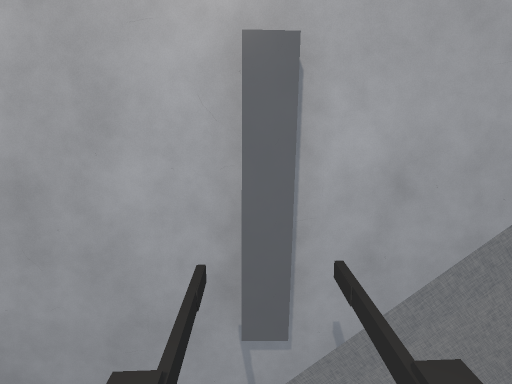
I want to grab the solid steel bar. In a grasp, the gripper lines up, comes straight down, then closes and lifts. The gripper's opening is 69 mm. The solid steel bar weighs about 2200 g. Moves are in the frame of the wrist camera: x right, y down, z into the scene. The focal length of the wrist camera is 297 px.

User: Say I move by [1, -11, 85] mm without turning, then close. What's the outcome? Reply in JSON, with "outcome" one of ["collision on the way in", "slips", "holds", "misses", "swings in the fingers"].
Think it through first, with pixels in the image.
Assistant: Open fingertips: [225, 230] and [308, 228]
Their height above the table: 15 mm
Way in: clear.
The fingers overlap it by 14 mm from their tips.
Width at the pads: 39 mm
Once gripped, the pads press on it head-on.
Weight: about 2200 g
Center of mass: [266, 198], 26 mm horizontally from the middle of where it's gripped
That's more twist than the pads can resist.
Answer: {"outcome": "swings in the fingers"}

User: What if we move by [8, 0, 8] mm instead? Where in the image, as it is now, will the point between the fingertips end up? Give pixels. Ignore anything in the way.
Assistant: [284, 267]

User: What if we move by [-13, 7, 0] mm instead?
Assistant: [246, 284]
